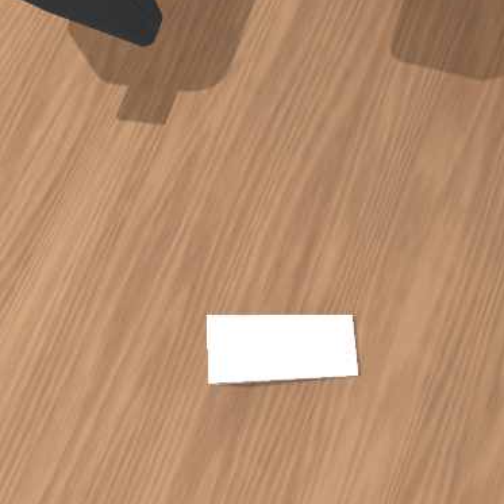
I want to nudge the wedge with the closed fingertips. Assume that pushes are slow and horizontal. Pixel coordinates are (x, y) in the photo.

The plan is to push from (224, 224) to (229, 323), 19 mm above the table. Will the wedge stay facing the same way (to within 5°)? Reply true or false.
false
